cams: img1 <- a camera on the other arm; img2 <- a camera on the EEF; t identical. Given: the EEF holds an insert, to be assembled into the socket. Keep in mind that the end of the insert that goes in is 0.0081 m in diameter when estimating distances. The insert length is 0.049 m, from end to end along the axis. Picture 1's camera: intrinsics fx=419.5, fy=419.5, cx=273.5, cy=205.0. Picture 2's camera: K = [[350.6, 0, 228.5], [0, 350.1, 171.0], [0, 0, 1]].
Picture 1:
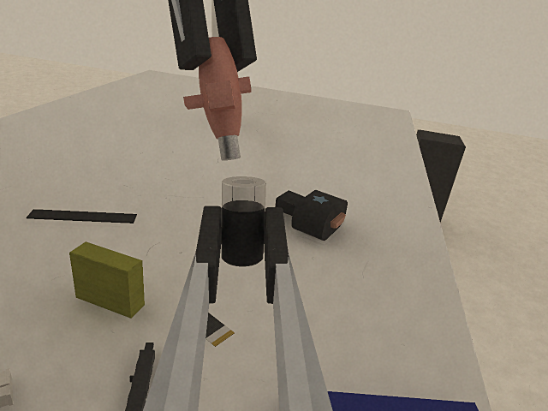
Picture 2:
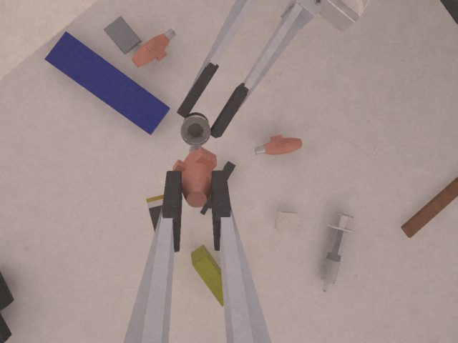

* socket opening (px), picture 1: [244, 181]
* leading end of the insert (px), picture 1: [231, 159]
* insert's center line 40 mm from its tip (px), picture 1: [216, 62]
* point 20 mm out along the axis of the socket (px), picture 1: [245, 130]
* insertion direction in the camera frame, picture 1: [-0.04, 0.96, 0.28]
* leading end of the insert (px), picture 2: [196, 149]
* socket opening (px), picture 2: [195, 131]
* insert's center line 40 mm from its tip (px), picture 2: [196, 189]
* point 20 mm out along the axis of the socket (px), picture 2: [195, 136]
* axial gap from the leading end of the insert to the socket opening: 7 mm
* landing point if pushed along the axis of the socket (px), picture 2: [196, 147]
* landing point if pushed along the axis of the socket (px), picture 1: [230, 176]
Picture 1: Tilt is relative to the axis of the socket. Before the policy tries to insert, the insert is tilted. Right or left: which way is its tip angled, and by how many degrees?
Right, 10 degrees
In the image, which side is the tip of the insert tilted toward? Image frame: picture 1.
Right
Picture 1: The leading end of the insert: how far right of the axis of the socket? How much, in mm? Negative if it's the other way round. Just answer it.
-5
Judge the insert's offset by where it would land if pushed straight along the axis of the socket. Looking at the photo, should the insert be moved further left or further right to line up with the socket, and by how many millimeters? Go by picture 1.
Further right, 5 mm
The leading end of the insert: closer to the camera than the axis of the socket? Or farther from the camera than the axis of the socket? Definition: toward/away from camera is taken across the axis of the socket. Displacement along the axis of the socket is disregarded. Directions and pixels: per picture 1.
farther
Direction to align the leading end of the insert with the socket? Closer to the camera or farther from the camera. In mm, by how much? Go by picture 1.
closer, 8 mm
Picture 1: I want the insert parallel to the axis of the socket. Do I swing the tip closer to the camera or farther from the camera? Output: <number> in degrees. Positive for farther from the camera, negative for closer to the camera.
15
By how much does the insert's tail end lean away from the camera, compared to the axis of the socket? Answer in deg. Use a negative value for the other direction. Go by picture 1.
15
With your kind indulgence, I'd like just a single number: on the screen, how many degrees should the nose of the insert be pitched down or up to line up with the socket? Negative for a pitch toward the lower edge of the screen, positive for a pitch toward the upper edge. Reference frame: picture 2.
-18°
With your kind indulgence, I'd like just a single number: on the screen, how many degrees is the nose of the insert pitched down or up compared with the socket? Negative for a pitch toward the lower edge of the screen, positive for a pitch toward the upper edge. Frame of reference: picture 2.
+18°
